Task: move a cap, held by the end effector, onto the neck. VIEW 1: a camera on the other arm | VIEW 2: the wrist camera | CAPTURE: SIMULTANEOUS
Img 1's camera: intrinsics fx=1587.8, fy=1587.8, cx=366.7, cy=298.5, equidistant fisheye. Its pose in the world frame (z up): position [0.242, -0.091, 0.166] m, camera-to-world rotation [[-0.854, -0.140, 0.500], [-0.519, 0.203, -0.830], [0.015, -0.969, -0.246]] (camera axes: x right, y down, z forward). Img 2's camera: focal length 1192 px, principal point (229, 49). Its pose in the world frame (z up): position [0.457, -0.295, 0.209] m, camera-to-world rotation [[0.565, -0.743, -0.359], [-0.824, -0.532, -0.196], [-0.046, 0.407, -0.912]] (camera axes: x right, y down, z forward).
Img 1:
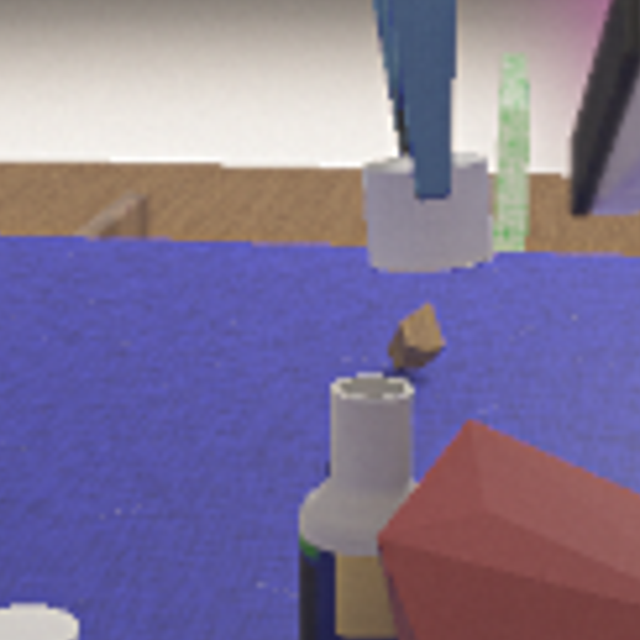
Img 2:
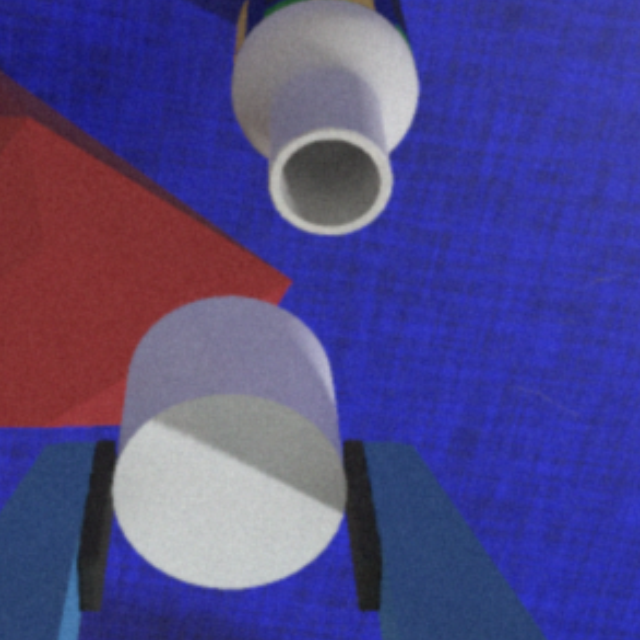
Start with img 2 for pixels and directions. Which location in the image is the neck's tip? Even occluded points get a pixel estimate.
(329, 183)
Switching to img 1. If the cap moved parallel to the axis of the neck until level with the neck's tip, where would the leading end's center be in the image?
(428, 406)
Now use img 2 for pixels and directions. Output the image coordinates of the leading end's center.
(229, 384)
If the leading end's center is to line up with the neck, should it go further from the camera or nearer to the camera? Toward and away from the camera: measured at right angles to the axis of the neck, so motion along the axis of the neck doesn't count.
nearer
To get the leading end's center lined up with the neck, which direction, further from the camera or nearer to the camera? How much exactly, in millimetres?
9.9 mm nearer
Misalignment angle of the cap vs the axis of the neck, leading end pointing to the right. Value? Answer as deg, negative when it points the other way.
-3
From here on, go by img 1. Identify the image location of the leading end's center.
(432, 260)
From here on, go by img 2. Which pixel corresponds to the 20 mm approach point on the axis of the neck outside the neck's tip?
(335, 271)
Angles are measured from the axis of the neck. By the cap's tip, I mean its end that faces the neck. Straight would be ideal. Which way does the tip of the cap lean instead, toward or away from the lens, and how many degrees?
Away from the lens, 5°
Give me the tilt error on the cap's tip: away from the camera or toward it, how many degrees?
Away from the camera, 5°
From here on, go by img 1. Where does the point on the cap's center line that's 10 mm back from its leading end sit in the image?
(428, 207)
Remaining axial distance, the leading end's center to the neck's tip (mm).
28.4 mm
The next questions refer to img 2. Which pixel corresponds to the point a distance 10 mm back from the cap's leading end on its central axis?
(229, 440)
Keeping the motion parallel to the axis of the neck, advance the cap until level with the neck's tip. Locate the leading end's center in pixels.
(239, 245)
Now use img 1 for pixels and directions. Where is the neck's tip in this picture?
(372, 387)
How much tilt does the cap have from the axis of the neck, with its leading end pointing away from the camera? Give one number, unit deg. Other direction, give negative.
-2
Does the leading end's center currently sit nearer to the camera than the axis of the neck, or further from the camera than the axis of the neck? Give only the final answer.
nearer
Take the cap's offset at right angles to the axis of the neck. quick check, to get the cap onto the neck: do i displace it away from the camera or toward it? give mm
away from the camera, 11.1 mm
